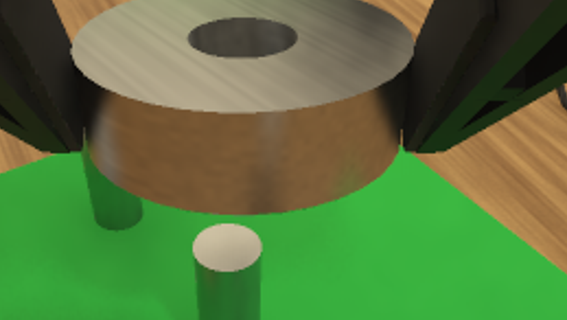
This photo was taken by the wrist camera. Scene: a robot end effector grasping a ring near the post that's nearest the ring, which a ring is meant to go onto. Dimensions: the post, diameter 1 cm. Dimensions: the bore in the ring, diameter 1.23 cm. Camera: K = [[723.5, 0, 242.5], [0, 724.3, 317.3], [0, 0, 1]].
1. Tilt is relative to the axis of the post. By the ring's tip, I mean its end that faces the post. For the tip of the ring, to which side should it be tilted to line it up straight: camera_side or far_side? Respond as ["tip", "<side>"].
["tip", "far_side"]
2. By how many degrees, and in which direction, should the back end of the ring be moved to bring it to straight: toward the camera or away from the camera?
8°, toward the camera
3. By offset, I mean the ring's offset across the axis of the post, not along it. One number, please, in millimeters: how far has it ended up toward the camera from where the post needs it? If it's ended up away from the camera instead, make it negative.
+2 mm
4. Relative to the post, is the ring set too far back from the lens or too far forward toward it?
Too far forward toward the lens, 2 mm.
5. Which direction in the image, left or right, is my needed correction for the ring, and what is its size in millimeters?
Left, 2 mm
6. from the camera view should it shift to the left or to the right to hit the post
to the left
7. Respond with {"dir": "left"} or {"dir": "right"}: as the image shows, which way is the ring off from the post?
{"dir": "right"}
